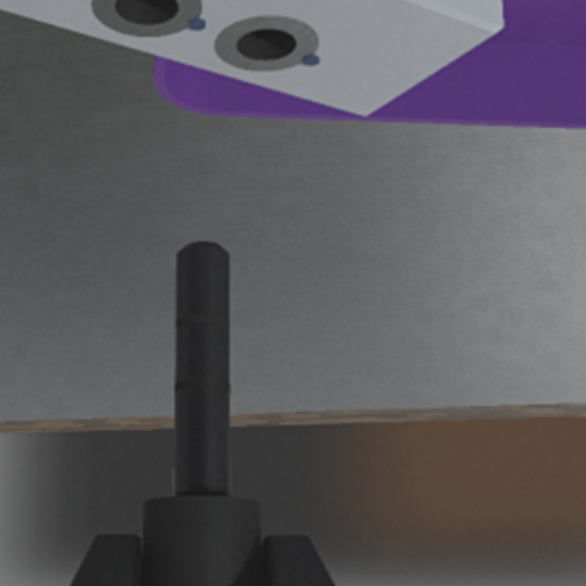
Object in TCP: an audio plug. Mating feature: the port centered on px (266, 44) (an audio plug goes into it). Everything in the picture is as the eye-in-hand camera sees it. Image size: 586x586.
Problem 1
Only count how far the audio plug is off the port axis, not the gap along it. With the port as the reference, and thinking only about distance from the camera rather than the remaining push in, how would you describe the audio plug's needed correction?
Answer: Closer to the camera

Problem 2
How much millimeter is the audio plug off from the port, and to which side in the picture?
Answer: 7.4 mm to the left
